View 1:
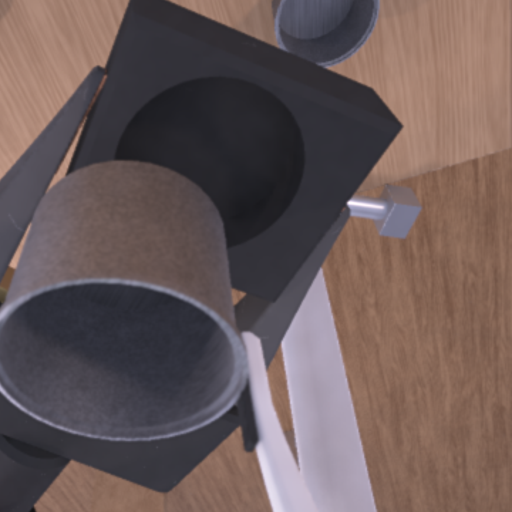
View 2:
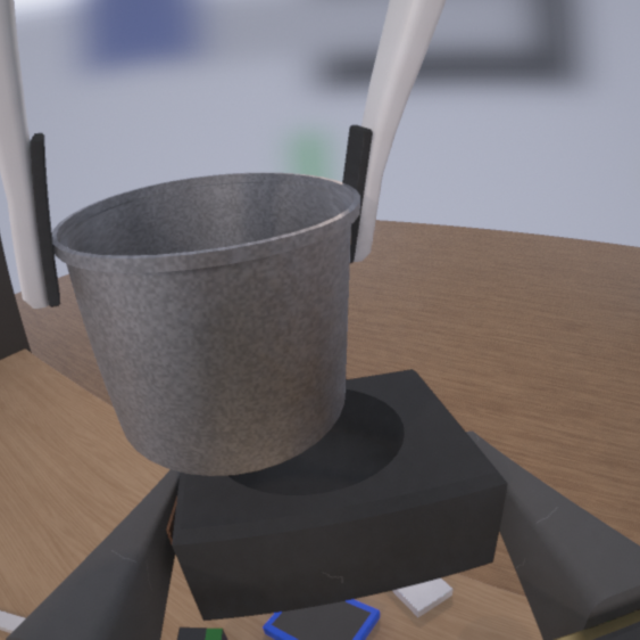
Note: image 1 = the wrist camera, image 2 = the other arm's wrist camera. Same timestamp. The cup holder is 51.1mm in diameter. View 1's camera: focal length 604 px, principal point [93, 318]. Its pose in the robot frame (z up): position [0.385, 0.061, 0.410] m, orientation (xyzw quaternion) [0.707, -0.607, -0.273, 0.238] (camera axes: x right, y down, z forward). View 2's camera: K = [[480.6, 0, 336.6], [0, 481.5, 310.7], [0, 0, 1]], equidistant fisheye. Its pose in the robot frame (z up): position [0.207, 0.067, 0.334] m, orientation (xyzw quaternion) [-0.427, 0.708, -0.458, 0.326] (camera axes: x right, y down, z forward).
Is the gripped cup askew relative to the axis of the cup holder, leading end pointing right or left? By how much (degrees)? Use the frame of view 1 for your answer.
right, 3 deg

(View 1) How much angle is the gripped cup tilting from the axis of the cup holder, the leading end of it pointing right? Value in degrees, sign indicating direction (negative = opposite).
3

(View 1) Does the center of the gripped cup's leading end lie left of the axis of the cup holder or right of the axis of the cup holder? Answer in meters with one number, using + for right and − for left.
-0.0218

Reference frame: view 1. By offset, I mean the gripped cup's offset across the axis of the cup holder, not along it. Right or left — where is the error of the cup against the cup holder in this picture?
Left

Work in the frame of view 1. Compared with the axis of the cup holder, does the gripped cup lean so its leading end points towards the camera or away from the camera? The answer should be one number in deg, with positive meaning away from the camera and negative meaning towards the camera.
-8

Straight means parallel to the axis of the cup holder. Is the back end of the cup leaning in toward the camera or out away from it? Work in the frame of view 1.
away

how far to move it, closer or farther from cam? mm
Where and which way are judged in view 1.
closer, 6.2 mm

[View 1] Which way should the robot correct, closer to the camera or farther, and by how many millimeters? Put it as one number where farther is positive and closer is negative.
-6.2 mm
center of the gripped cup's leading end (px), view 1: [126, 243]
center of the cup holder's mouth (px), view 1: [207, 172]
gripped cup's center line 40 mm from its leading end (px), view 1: [113, 369]
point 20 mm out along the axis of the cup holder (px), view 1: [213, 210]
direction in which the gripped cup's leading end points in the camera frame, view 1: [0.10, -0.74, 0.66]
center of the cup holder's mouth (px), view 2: [307, 432]
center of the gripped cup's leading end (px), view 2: [230, 392]
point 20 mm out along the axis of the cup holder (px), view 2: [299, 364]
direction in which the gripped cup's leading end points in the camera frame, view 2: [0.02, 0.89, 0.45]
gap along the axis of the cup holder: 0.0227 m
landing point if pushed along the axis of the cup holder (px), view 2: [247, 476]
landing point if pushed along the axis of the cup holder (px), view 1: [128, 199]
